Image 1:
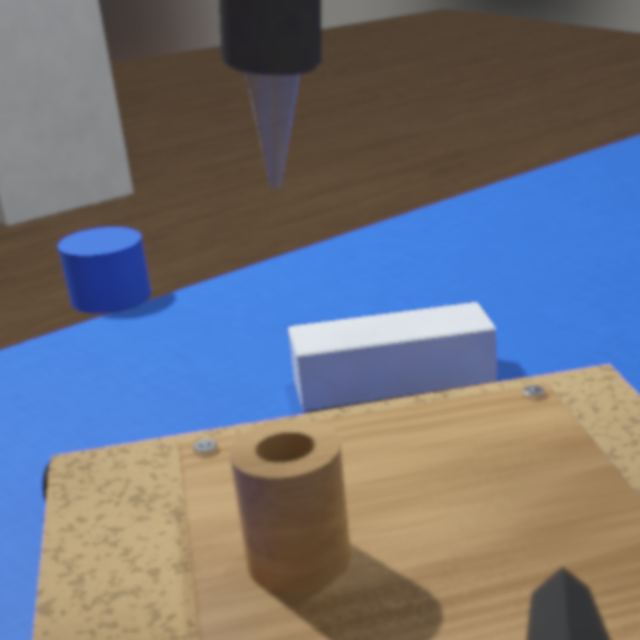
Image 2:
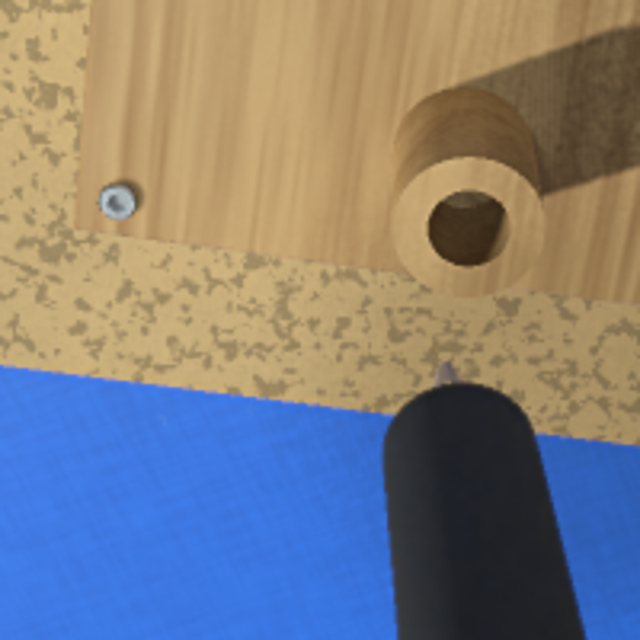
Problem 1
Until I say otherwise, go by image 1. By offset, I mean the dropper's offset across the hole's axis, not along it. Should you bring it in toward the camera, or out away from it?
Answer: In toward the camera
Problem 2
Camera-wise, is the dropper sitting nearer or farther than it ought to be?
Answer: farther
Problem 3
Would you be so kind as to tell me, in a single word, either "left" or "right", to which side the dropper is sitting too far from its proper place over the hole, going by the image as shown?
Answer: right
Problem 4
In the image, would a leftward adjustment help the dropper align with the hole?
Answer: Yes
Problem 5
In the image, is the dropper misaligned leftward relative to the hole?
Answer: No
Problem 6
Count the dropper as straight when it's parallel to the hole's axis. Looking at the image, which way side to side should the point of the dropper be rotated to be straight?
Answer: Right
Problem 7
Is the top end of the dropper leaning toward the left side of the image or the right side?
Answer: Right side
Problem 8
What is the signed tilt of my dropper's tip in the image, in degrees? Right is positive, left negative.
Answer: -4.9°
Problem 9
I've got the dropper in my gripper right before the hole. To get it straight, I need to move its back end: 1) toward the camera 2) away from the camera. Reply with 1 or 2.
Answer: 2
